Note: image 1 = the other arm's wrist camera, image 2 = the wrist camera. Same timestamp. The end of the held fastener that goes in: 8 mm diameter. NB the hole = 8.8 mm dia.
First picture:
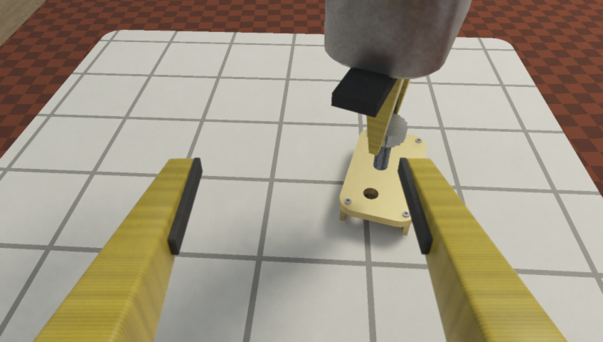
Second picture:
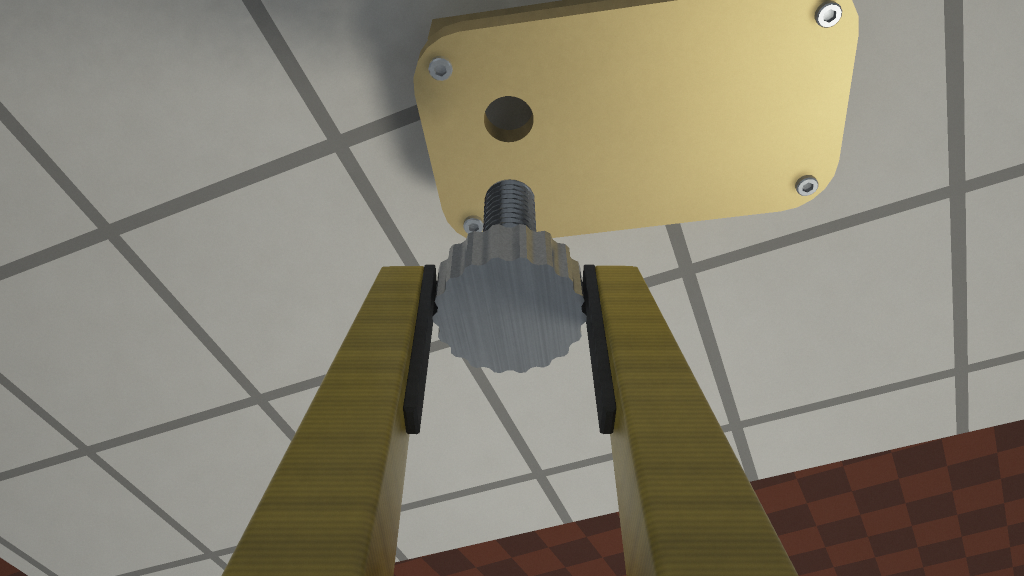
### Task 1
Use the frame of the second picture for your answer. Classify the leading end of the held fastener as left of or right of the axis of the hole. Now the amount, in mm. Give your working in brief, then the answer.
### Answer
Tip at x=509, y=200, hole at x=508, y=119
Gap along the axis ≈ 22.6 mm
Pushed straight in, it lands at x=509, y=133
Its miss has a component of 1.3 px right
Scale that way ≈ 5.62 px/mm
Offset = 1.3 / 5.62 = 0.2 mm
So: 0.2 mm right

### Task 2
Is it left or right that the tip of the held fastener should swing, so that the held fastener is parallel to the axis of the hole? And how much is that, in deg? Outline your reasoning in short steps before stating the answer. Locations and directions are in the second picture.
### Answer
Tip at x=509, y=200
20 mm back along its center line: x=509, y=279
If it were straight, that would be at x=509, y=279
The difference has a component of 0.6 px right
At about 7.5 px/mm, that's 0.6 / 7.5 = 0.1 mm
Its tail end leans asin(0.1 / 20) = 0° that way
So: 0°

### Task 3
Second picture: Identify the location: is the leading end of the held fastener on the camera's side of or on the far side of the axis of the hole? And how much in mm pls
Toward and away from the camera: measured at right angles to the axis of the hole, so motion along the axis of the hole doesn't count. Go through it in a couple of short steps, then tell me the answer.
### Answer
The second picture: tip at x=509, y=200, hole at x=508, y=119
The first picture: tip at x=380, y=165, hole at x=370, y=193
Let g be the gap along the axis, d the offset away from the second picture's camera, and s the offset to the right in the second picture
s ≈ 0.2 mm
In the second picture it looks 12.1 mm out along the axis: 0.43 g + 0.9 d = 12.1
In the first picture it looks 15.1 mm out along the axis: 0.68 g - 0.16 d + 0.72 s = 15.1
Solving: g = 22.6 mm, d = 2.6 mm
So: 2.6 mm to the far side
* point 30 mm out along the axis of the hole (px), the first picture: x=377, y=154
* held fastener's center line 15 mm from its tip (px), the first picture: x=384, y=144
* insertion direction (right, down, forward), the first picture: [0.01, 0.71, 0.70]
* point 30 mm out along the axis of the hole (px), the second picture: x=507, y=211
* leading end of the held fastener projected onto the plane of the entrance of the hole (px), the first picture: x=375, y=194

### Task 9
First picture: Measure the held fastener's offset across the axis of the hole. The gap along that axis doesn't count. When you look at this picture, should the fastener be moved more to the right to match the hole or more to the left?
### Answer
left

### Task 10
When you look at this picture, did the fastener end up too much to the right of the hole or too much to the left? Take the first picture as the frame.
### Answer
right

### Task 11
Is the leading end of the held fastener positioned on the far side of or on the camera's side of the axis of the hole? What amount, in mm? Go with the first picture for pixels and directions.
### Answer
0.3 mm to the camera's side
